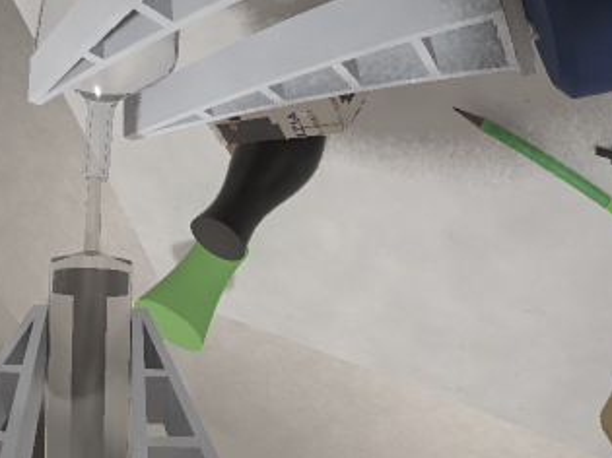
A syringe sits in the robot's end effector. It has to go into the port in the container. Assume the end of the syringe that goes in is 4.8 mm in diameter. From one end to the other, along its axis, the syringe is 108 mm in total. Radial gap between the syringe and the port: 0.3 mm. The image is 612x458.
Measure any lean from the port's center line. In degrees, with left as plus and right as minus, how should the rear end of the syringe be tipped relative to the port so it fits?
+2°
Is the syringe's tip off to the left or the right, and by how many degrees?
The left, 2°
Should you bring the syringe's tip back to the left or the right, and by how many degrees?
The right, 2°
